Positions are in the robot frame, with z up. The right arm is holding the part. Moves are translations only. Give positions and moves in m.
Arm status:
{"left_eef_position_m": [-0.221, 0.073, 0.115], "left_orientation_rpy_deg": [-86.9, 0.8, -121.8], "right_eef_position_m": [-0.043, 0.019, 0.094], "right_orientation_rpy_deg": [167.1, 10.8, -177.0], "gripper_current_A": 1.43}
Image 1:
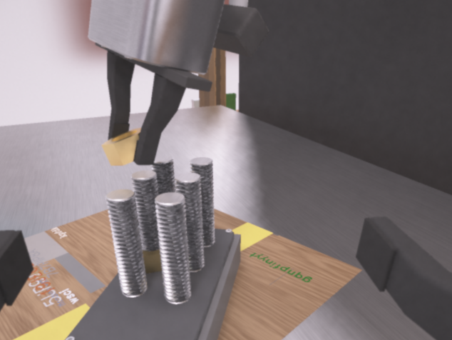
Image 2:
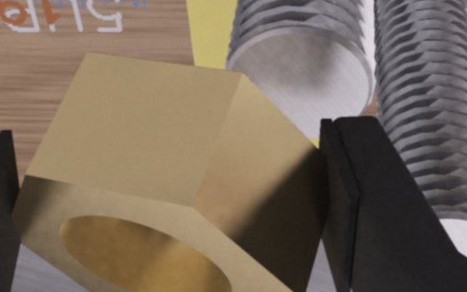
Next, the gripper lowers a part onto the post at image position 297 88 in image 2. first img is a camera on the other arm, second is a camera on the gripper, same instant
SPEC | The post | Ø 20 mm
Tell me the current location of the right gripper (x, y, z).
[-0.043, 0.019, 0.094]

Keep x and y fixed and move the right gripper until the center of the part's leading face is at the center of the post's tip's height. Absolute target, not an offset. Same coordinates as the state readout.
[-0.043, 0.019, 0.083]
